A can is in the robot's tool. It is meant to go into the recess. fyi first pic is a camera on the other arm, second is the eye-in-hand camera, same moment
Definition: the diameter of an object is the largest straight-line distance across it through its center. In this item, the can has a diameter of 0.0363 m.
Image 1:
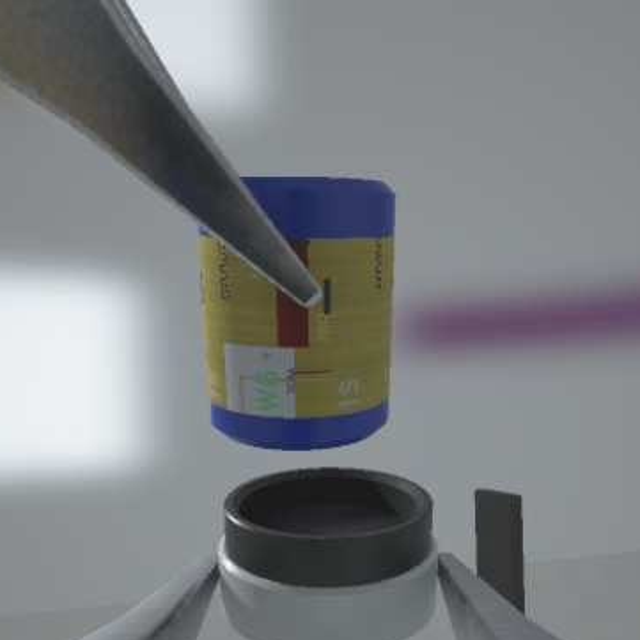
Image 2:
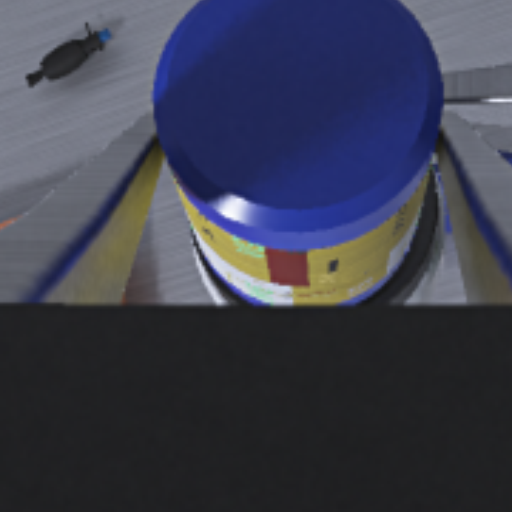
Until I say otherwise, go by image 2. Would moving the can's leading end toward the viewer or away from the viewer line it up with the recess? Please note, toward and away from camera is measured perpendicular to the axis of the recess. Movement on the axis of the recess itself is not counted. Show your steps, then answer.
Image 2: leading end at [305, 200], recess at [312, 198]
Image 1: leading end at [300, 423], recess at [328, 497]
Let g be the gap along the axis, d the offset away from image 2's camera, and s the offset to the right in image 2
s ≈ -1.2 mm
In image 2 it looks 0.0 mm out along the axis: 0.33 g + 0.95 d + 0.01 s = 0.0
In image 1 it looks 15.2 mm out along the axis: 0.94 g + 0.13 d - 0.32 s = 15.2
Solving: g = 16.6 mm, d = -5.7 mm
Answer: away
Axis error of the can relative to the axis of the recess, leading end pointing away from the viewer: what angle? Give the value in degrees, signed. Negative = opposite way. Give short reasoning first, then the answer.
If it were straight, the can would be seen about 19° from end-on
It's seen about 18° from end-on
Its rear end leans 19 - 18 = 1° toward the viewer, so its leading end points away from the viewer
Answer: 1
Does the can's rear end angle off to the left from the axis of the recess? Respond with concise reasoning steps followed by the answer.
Leading end at [305, 200]
30 mm back along its center line: [300, 130]
If it were straight, that would be at [283, 130]
The difference has a component of 16.8 px to the right
At about 7.32 px/mm, that's 16.8 / 7.32 = 2.3 mm
Its rear end leans asin(2.3 / 30) = 4° that way, so its leading end points to the left
Answer: no
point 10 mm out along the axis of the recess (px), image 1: [328, 452]
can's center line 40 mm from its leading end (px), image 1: [297, 219]
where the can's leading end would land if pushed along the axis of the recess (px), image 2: [314, 230]
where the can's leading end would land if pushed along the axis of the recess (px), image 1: [301, 499]
